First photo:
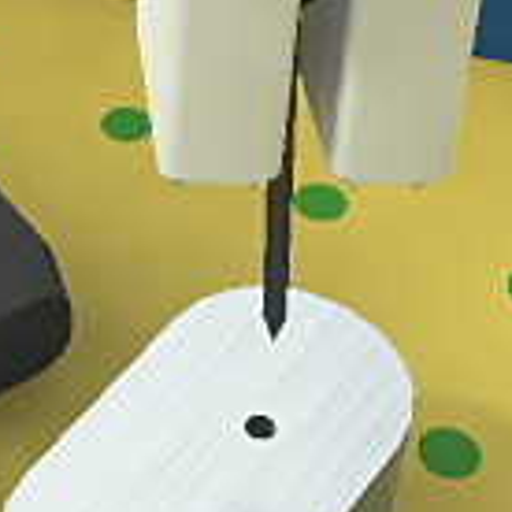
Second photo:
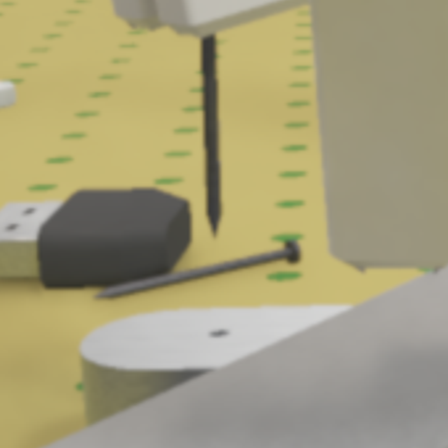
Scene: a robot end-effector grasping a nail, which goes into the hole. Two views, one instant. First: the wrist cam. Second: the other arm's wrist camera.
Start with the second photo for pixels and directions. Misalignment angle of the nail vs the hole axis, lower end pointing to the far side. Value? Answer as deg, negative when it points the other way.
+3
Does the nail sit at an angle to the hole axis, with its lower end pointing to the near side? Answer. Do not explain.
No
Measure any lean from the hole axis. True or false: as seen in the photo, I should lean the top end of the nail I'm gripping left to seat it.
True
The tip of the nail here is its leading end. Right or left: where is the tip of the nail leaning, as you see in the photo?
left
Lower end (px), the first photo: (273,339)
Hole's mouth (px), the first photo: (260,427)
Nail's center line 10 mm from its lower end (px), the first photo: (277,248)
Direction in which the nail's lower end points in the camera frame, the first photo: [0.09, 0.76, 0.64]
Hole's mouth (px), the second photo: (219,333)
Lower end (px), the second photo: (214,237)
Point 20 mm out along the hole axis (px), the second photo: (208,159)
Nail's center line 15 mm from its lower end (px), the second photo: (210,107)
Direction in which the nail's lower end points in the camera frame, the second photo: [-0.01, 0.97, 0.23]
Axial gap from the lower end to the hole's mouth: 11.0 mm
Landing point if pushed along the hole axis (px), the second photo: (220,332)
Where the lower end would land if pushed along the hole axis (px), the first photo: (263,430)
